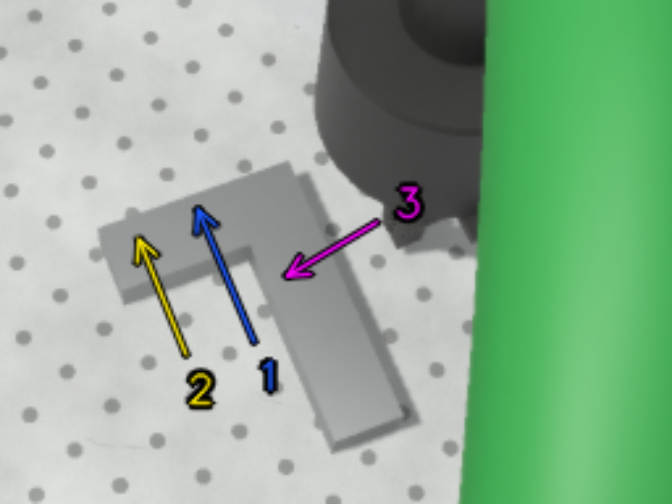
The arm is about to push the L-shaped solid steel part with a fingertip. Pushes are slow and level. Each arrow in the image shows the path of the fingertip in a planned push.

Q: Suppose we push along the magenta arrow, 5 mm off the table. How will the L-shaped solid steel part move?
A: It slides along with almost no turn.
